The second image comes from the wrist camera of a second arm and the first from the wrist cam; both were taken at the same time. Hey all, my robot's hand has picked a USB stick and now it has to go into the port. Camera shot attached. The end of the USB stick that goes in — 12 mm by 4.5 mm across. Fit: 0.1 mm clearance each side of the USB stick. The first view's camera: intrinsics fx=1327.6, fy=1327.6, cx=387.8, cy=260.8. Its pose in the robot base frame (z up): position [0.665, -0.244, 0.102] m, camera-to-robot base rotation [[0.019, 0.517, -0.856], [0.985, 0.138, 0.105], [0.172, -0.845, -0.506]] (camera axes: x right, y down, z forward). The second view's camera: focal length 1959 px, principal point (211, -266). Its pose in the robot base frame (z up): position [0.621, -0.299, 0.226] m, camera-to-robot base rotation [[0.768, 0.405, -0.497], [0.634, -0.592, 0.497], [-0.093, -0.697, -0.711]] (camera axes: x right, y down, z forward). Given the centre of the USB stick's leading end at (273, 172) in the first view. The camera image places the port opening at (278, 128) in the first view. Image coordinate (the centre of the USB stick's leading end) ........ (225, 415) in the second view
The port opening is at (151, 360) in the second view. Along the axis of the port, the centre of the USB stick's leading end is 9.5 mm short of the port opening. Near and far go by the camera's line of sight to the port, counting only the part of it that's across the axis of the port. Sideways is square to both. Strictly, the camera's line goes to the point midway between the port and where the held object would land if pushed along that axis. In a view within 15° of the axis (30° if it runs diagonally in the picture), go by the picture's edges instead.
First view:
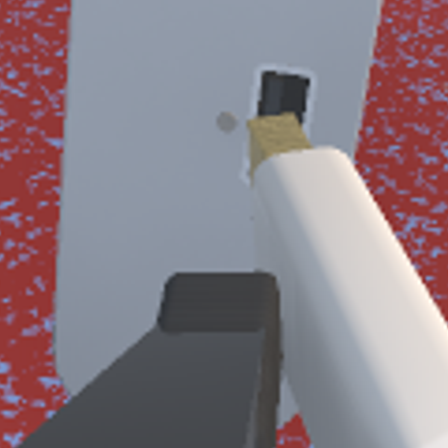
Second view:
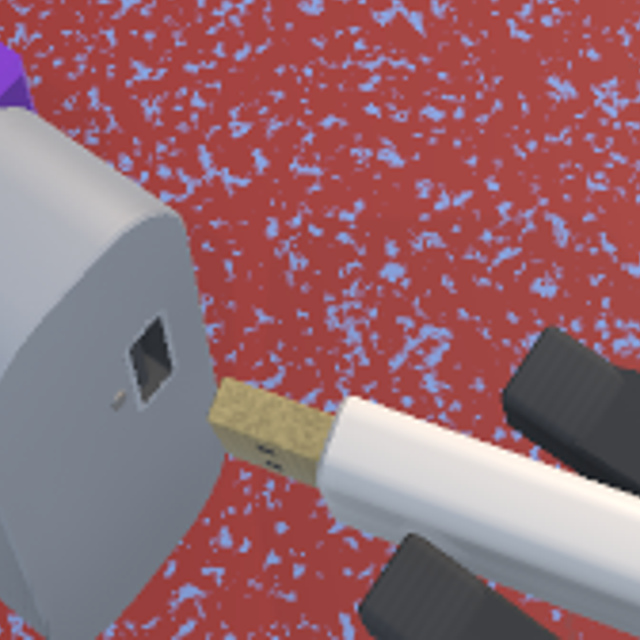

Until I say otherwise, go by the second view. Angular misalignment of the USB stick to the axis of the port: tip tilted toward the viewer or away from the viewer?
toward

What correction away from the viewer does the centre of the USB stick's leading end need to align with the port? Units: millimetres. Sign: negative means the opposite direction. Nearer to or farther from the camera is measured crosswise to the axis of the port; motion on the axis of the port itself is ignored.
0

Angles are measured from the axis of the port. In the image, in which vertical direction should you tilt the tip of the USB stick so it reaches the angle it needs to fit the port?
Up

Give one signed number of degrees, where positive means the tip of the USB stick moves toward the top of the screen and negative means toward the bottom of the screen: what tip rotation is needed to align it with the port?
15

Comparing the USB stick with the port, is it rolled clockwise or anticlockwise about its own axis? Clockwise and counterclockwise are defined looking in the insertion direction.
anticlockwise

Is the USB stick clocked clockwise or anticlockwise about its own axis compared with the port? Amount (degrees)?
10 deg anticlockwise
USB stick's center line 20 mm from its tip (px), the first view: (327, 285)
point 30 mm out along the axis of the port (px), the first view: (259, 289)
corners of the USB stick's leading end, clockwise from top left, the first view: (246, 118), (294, 111), (298, 223), (253, 230)
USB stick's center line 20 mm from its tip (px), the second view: (419, 487)
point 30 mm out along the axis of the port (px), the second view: (395, 543)
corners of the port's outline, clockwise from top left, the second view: (159, 313), (173, 371), (143, 406), (128, 349)
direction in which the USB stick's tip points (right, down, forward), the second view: [-0.91, -0.21, 0.36]
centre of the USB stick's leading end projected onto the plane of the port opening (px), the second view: (151, 360)
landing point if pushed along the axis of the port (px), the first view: (278, 128)
